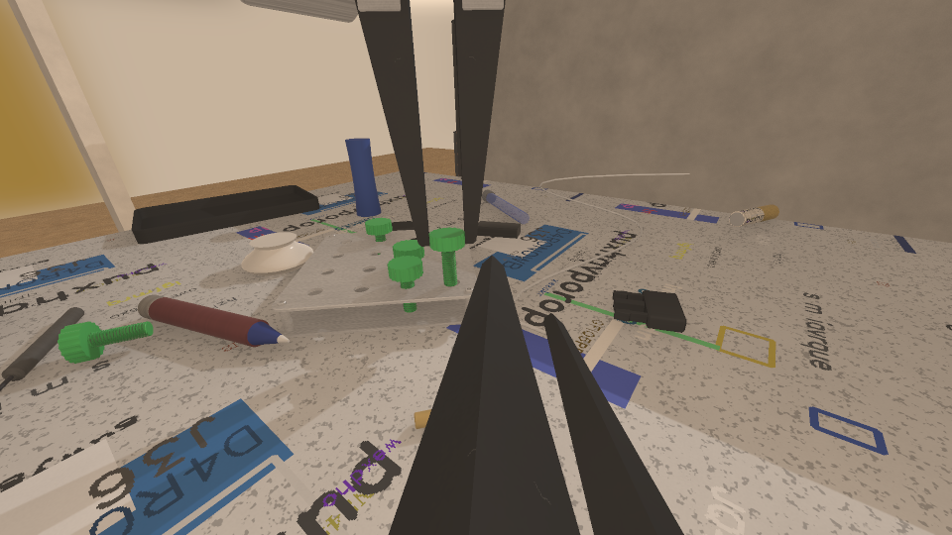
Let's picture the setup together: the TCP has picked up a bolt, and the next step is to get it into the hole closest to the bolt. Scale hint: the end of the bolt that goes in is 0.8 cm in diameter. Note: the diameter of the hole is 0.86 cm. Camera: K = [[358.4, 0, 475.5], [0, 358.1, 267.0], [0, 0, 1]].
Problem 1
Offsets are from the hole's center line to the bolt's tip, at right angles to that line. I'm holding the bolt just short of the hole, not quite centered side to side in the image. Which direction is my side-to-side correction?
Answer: Rightward.

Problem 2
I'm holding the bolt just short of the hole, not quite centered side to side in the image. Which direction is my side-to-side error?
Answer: Leftward.

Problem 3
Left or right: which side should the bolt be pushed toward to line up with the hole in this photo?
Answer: right

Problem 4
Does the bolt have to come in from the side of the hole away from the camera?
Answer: No

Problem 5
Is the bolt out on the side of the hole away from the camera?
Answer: No
